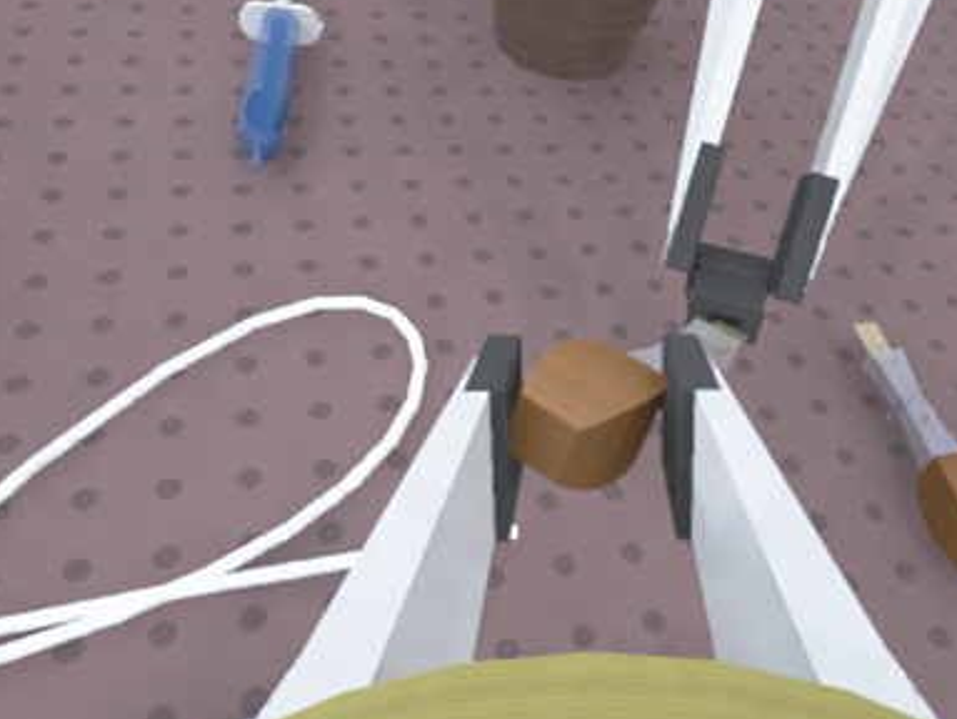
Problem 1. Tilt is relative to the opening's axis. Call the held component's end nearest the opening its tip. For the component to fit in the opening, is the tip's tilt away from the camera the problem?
Yes

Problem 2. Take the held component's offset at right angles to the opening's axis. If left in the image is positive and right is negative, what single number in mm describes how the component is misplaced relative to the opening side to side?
-2.2 mm

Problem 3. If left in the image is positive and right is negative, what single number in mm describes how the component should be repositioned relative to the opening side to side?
+2.2 mm

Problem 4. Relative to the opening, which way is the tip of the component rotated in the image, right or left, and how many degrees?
Right, 19.1 degrees

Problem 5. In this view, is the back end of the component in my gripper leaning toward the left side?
Yes
